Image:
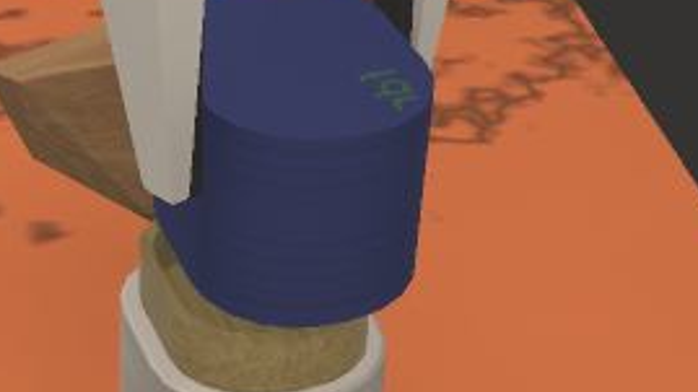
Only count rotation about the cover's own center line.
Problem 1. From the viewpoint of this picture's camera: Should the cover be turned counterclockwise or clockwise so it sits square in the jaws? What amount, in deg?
21 degrees counterclockwise
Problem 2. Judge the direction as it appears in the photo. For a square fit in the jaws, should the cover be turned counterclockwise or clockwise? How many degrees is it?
21 degrees counterclockwise
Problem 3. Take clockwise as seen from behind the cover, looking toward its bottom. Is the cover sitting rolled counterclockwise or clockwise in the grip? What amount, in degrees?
21 degrees clockwise
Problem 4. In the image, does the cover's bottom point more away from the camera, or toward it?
away
